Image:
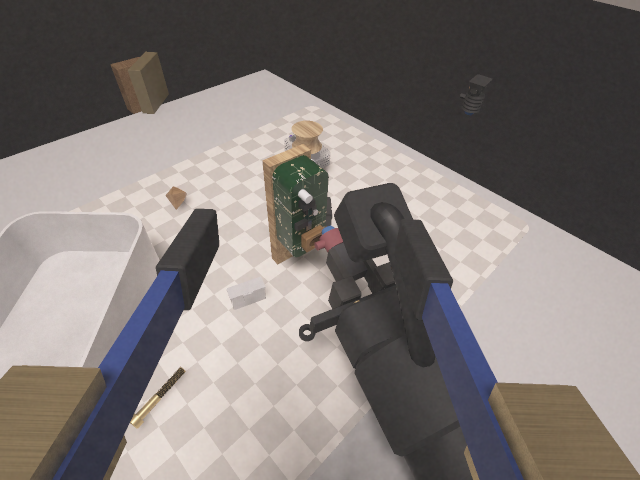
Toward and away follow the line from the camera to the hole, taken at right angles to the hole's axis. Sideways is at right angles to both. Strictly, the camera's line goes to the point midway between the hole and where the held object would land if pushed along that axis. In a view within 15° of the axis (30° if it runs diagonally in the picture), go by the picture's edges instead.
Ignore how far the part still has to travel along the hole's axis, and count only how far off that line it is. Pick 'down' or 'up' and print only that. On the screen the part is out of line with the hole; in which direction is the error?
up
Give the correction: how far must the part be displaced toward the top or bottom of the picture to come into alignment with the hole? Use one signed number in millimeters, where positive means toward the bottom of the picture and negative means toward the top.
+13.0 mm
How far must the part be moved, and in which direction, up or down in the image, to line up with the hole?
13.0 mm down
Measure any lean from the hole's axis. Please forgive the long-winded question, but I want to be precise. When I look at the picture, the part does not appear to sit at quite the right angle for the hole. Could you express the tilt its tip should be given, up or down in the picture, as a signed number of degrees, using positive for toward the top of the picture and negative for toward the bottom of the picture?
-12°
